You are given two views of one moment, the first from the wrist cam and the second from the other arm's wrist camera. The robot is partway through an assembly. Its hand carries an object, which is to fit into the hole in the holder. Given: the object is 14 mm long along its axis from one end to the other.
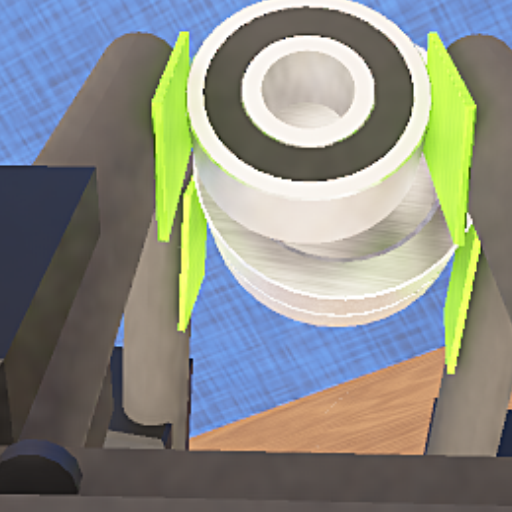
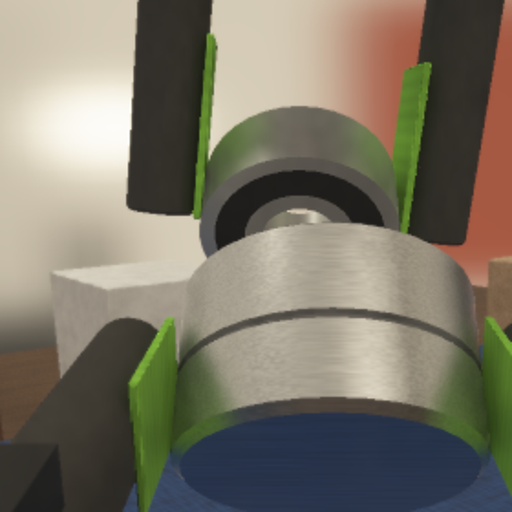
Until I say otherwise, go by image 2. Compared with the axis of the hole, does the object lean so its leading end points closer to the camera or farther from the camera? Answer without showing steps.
Closer
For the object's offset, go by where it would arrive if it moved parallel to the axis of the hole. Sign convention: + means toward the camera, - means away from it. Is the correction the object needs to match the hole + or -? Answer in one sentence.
The correction is -.
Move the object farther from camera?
Yes
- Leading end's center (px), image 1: (306, 138)
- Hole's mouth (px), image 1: (338, 151)
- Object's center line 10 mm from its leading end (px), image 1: (307, 104)
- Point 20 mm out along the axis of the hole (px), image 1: (342, 108)
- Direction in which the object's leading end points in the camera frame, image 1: [0.03, 0.55, 0.84]
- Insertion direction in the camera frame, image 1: [0.05, 0.39, 0.92]
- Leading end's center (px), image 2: (299, 238)
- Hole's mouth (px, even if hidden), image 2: (328, 309)
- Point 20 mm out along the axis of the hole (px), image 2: (327, 218)
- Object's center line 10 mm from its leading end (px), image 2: (300, 201)
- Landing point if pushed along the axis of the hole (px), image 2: (299, 299)
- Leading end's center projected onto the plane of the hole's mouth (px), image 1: (306, 164)
